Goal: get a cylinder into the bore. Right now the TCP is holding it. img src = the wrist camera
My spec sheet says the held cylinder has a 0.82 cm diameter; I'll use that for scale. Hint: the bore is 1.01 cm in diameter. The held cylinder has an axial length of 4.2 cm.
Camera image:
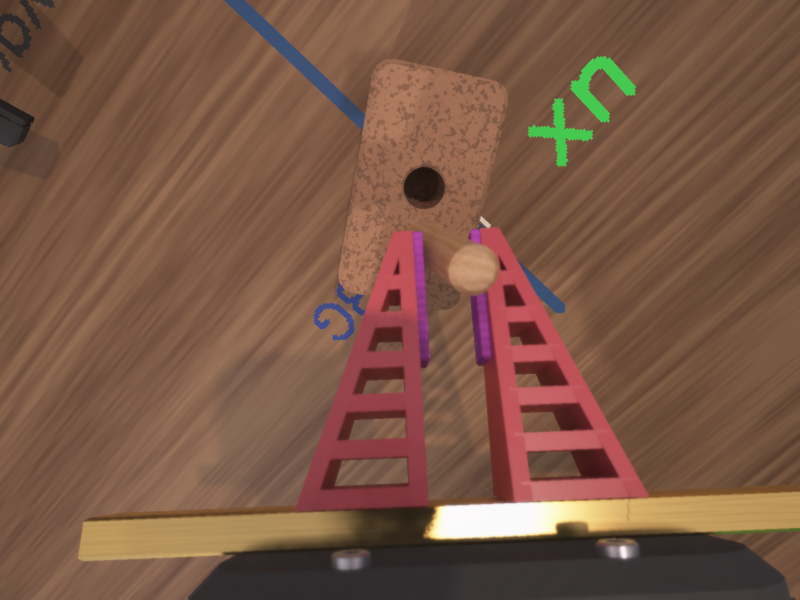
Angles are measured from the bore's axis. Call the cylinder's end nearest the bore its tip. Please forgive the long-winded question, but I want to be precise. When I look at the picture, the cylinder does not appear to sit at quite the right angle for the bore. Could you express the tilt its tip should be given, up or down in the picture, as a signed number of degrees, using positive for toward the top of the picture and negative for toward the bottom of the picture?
+2°
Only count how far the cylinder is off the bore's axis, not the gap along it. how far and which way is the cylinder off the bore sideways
0.8 mm left
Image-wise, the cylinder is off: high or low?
Low
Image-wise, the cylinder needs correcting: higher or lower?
Higher
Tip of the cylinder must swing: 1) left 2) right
2
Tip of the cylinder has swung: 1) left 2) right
1
